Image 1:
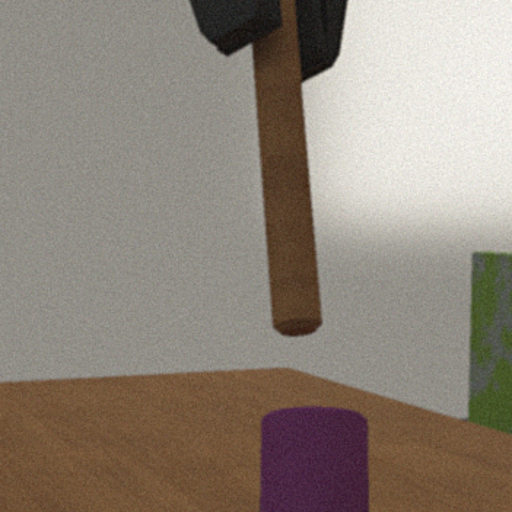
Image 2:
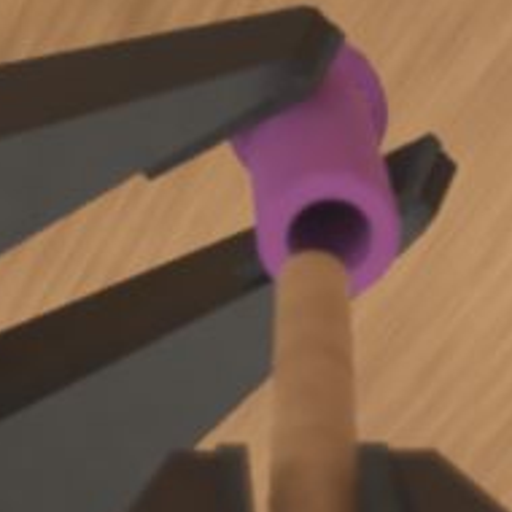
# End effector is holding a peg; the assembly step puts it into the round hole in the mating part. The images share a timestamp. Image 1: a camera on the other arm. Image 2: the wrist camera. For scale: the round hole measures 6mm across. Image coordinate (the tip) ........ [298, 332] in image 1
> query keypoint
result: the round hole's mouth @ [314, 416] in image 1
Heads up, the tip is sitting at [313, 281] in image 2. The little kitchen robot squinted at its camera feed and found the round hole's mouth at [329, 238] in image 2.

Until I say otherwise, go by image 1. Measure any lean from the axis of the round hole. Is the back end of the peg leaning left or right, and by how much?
Left, 5°

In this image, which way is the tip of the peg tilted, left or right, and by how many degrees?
Right, 5 degrees

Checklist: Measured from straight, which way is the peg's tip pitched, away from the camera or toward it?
The tip is pitched 2° away from the camera.

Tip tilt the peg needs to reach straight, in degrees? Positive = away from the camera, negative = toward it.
-2°

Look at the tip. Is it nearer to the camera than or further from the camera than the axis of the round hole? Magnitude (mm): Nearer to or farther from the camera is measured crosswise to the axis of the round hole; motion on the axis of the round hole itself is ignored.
1.0 mm nearer

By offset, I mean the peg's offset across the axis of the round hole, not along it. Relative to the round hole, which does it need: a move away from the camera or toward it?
away
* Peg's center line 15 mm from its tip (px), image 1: [286, 183]
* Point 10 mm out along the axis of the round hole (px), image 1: [314, 313]
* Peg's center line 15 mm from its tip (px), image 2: [313, 385]
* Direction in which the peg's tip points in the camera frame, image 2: [0.04, -0.31, 0.95]
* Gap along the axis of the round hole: 7.9 mm
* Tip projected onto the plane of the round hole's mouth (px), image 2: [304, 229]
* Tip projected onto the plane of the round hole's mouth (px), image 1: [297, 414]
